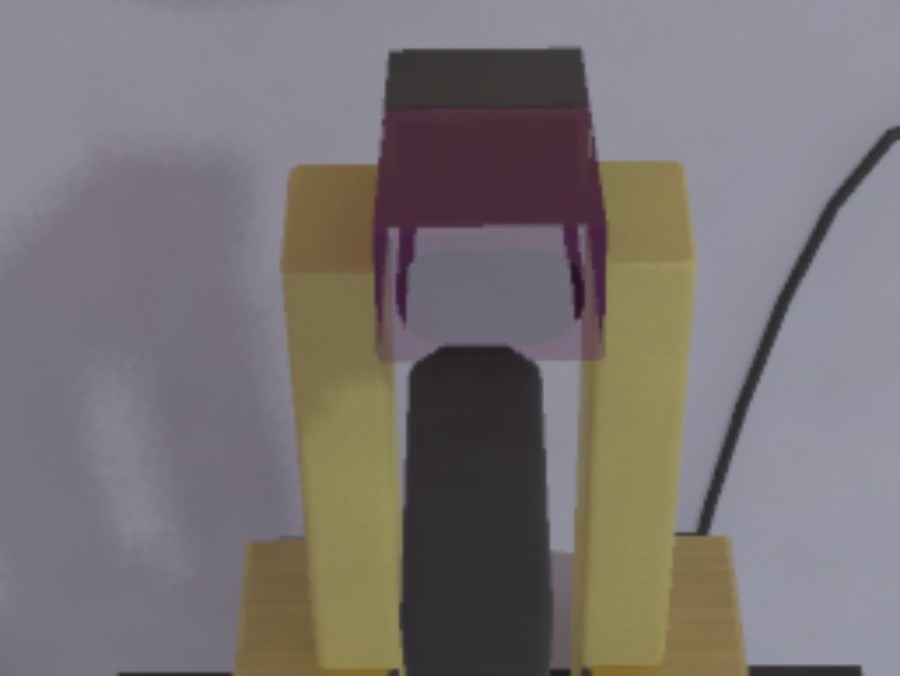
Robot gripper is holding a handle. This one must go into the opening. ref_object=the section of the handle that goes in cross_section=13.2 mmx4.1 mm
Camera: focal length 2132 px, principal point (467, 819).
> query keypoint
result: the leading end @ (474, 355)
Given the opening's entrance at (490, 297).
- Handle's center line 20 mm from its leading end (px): (475, 467)
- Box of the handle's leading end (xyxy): [435, 344, 514, 367]
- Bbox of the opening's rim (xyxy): [395, 249, 584, 345]
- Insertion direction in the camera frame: [0.00, -0.60, 0.80]
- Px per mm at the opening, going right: 9.9
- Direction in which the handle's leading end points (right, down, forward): [0.00, -0.68, 0.73]
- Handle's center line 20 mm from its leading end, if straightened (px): (475, 447)
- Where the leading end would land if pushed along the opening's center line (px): (474, 336)
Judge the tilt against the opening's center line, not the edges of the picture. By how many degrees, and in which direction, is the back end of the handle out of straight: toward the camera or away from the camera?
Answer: 6.2°, away from the camera
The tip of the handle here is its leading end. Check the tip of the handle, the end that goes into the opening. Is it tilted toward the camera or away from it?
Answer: Toward the camera
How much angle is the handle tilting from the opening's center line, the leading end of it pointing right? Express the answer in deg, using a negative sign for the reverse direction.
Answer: 0.2
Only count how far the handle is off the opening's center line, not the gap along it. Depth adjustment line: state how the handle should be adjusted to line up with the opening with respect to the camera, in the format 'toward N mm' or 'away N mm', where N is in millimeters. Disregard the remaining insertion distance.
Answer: toward 4 mm
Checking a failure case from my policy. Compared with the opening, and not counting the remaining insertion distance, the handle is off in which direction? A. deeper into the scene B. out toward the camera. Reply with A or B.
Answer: A
